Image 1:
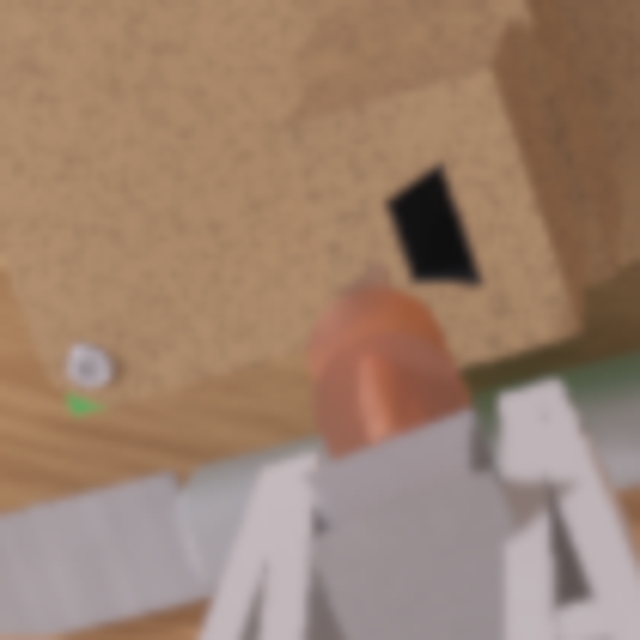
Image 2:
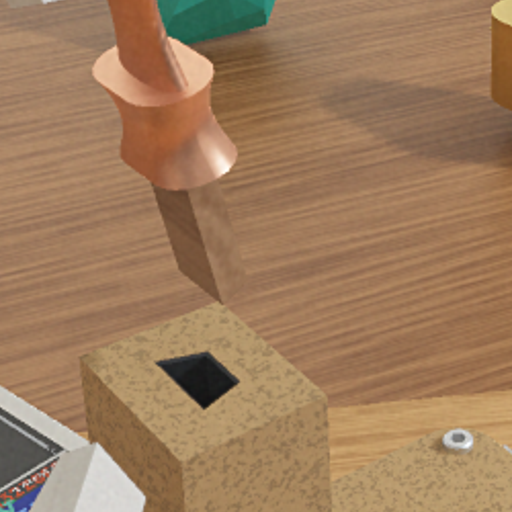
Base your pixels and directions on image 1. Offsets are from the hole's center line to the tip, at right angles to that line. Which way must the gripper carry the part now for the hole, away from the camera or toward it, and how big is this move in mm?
Toward the camera, 5.2 mm.
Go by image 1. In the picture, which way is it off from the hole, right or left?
left
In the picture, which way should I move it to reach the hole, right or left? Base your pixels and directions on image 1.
right
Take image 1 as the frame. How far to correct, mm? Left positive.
-1.7 mm
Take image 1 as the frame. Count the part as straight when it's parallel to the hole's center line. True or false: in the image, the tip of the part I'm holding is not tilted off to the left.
False
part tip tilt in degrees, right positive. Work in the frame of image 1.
-9.1
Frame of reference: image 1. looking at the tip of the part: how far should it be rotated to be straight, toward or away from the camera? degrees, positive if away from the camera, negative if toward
-6.6°
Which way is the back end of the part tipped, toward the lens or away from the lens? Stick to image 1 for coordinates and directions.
Toward the lens
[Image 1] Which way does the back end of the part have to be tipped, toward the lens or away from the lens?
Away from the lens
